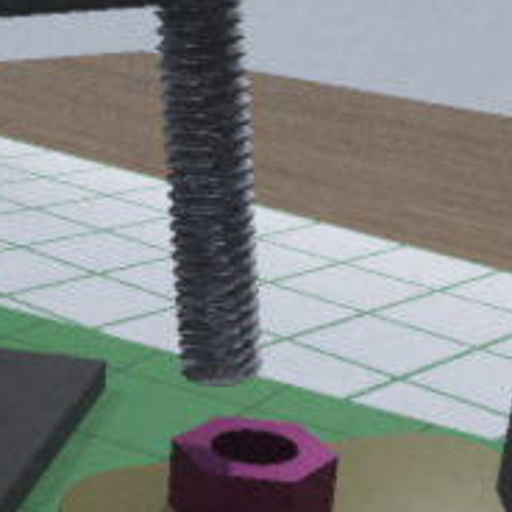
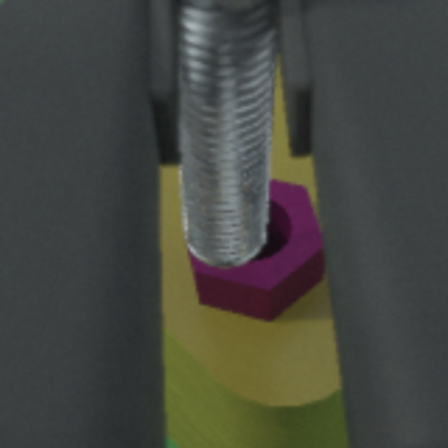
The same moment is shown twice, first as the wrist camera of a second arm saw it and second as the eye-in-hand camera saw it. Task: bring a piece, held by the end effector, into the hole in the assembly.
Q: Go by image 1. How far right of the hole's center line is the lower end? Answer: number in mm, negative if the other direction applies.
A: -5

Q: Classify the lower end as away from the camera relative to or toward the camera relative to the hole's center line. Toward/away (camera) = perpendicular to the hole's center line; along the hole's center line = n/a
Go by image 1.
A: away
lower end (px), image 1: x=221, y=372
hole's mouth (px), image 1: x=254, y=446
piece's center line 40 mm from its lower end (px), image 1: x=199, y=16
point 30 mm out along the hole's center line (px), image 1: x=278, y=190
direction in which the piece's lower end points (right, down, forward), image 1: [0.08, 0.91, 0.40]
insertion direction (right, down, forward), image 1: [-0.05, 0.92, 0.40]
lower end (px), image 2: x=224, y=232
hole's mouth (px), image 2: x=252, y=227
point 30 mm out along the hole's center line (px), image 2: x=243, y=69
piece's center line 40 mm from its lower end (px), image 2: x=224, y=24
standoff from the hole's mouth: 7 mm
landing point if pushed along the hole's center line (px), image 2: x=227, y=264
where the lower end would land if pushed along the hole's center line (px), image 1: x=216, y=428
